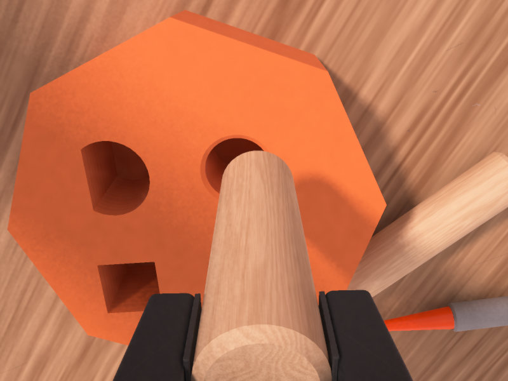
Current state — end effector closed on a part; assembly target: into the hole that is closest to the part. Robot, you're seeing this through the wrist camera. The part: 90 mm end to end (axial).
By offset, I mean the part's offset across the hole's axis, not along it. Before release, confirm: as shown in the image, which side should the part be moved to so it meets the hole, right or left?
Left

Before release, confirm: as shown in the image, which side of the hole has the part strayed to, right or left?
Right

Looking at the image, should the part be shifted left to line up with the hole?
Yes

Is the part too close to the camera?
Yes.

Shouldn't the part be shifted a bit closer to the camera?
No

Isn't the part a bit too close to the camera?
Yes
